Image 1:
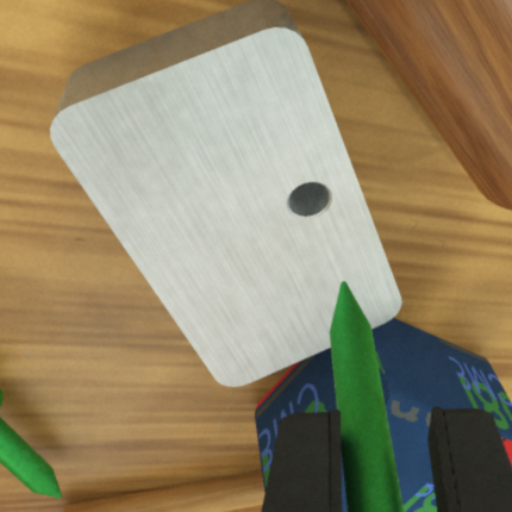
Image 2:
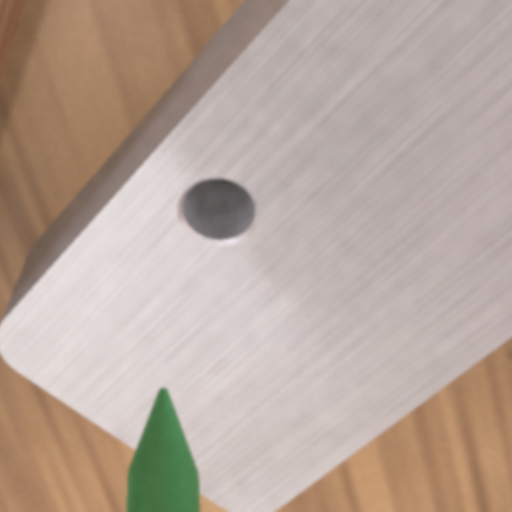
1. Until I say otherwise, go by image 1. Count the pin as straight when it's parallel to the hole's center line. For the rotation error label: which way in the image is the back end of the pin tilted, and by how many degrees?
Left, 8.6°
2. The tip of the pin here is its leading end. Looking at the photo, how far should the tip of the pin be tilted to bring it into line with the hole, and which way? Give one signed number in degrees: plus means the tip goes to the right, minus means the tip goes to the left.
-8.6°
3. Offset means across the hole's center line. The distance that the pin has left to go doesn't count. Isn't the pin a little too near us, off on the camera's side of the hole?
Yes
